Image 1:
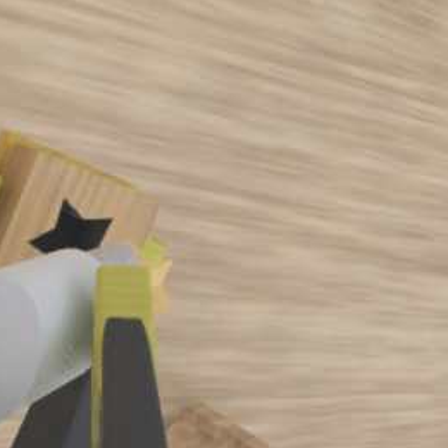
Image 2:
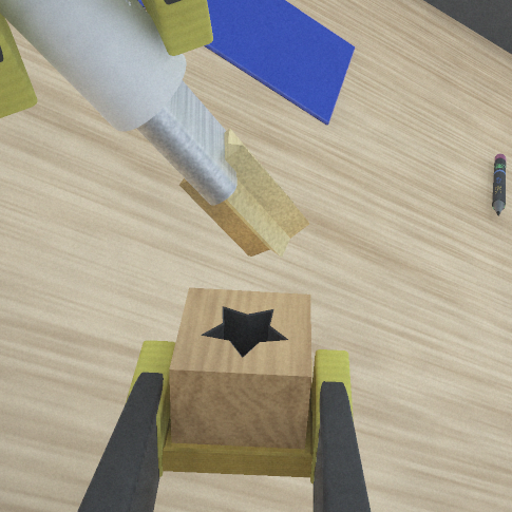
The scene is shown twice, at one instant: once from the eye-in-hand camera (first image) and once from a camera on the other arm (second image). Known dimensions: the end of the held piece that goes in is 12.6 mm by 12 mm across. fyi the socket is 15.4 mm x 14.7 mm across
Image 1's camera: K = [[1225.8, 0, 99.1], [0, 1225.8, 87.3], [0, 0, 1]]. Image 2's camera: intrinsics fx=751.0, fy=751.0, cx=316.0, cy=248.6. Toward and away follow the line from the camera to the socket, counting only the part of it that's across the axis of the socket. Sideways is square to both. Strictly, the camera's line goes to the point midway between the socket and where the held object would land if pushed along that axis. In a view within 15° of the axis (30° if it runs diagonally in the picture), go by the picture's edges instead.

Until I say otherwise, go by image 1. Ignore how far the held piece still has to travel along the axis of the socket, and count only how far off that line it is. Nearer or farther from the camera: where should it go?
nearer
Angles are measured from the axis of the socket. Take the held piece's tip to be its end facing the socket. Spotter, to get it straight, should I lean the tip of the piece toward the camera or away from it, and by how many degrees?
Toward the camera, 36°
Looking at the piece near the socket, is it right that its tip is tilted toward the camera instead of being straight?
No
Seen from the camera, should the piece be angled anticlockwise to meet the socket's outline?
No
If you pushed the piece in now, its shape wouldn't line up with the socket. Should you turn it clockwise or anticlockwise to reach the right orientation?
Turn it clockwise.
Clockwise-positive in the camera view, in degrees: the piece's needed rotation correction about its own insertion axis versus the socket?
3°
